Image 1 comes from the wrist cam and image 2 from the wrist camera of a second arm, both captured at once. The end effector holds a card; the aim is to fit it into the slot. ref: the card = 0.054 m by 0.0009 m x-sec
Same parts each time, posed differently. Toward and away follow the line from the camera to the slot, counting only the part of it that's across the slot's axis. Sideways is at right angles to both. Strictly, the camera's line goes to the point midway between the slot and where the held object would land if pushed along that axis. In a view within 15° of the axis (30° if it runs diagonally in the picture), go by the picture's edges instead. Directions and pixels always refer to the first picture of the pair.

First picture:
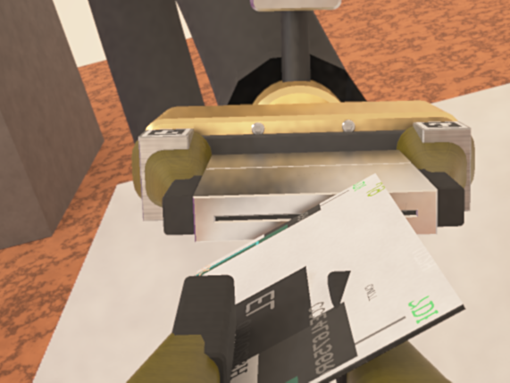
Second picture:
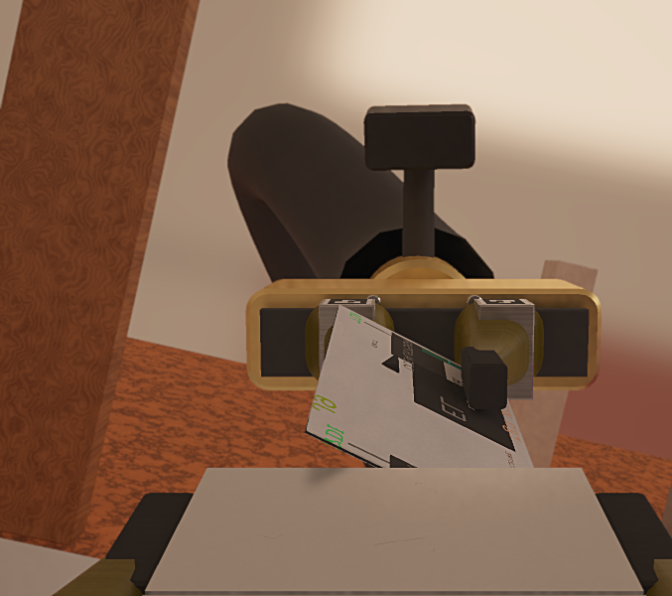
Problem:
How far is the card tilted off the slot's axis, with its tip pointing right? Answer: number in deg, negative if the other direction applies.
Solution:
0

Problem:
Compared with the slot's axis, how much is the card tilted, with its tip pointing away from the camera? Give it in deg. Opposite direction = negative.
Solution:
0

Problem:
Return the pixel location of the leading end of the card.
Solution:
(286, 223)

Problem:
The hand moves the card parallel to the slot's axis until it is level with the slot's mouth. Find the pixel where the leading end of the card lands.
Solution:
(286, 220)

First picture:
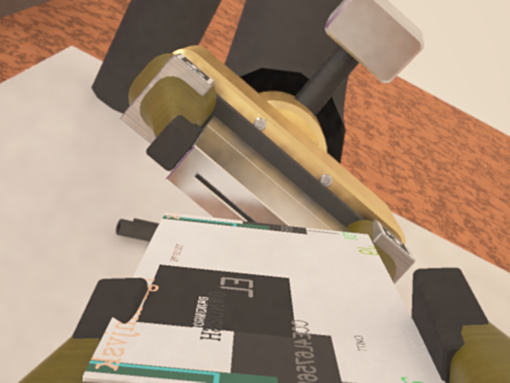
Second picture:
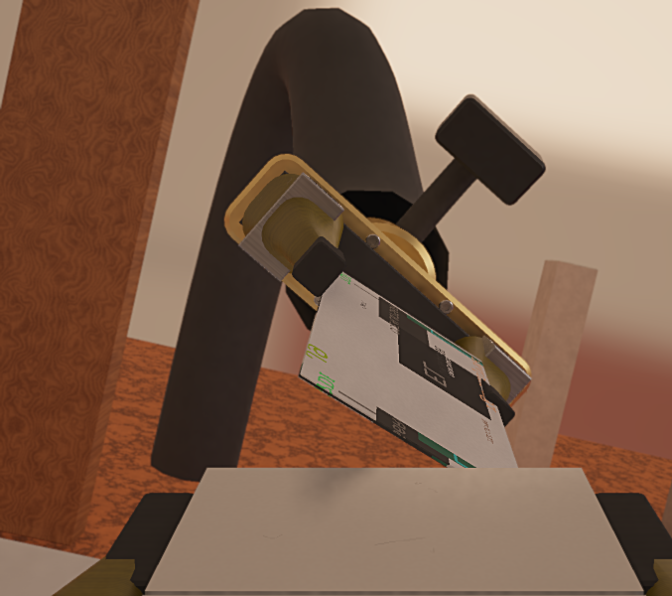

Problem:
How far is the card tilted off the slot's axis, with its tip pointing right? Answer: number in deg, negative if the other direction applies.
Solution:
-2

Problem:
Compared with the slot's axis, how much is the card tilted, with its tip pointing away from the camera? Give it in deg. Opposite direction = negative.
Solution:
1

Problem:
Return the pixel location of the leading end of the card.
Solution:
(267, 225)

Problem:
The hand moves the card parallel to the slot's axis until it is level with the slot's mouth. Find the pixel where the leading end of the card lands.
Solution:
(267, 214)

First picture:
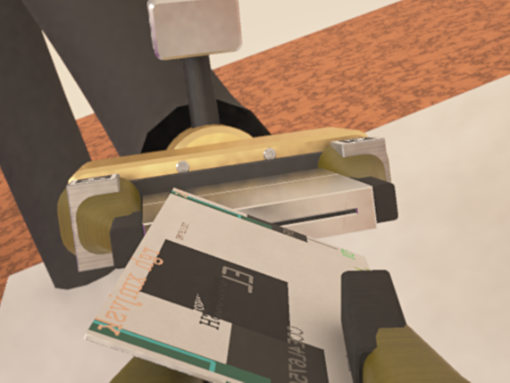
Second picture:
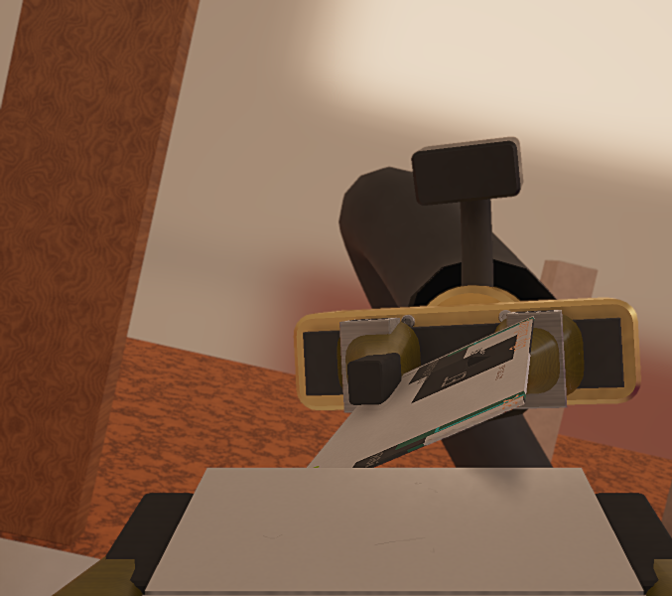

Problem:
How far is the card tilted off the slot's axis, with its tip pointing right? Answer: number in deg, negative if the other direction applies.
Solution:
11

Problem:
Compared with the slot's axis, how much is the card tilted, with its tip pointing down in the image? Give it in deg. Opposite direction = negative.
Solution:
-7

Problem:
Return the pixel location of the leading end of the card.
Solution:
(269, 224)

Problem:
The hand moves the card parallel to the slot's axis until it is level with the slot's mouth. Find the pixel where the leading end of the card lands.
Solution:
(262, 217)

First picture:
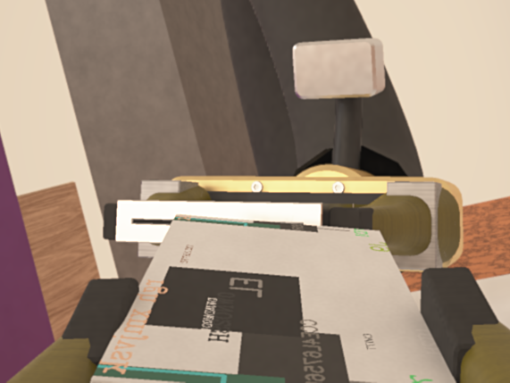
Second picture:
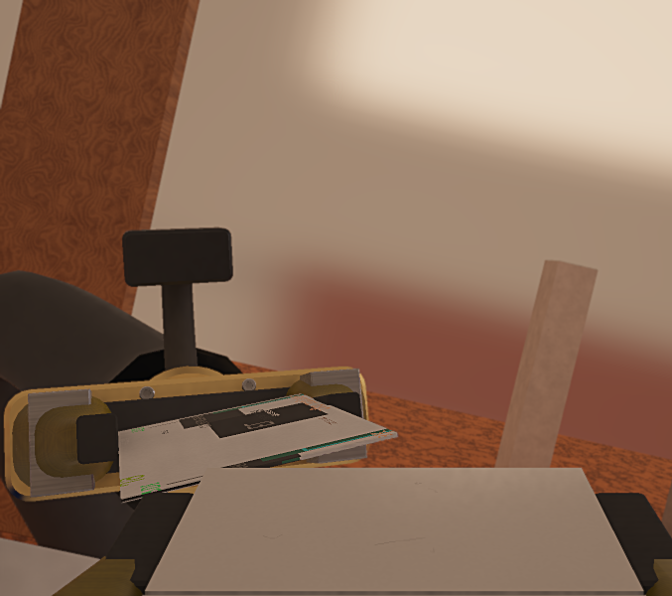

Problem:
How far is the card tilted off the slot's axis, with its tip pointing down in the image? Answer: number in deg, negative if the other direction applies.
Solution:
-16

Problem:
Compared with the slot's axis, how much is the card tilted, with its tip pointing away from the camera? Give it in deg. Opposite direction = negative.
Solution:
20

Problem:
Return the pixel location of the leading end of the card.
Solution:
(278, 223)

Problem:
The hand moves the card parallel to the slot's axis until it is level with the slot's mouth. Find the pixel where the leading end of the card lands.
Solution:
(292, 222)

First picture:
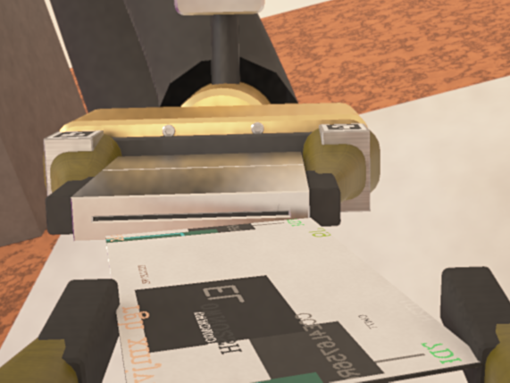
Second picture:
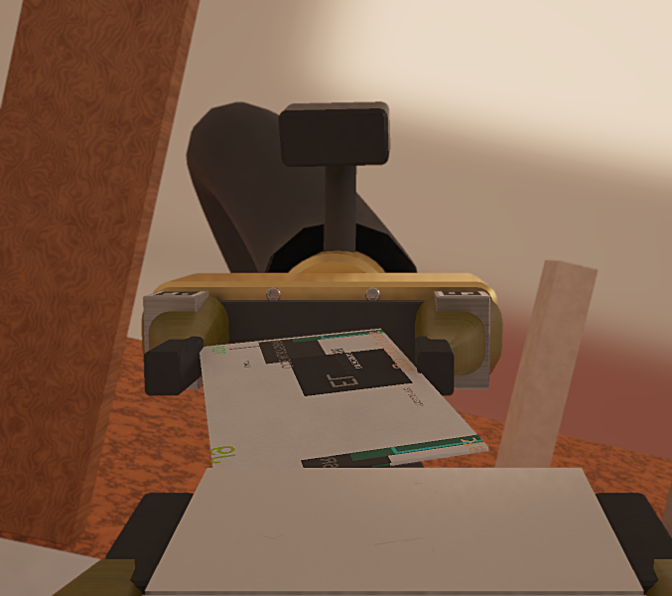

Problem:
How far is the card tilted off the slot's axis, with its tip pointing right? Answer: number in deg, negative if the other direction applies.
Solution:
-15

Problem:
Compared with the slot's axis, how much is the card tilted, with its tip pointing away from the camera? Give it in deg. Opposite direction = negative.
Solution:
6

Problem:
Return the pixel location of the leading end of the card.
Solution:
(212, 228)

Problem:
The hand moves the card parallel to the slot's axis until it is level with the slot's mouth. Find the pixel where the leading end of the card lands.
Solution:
(216, 215)
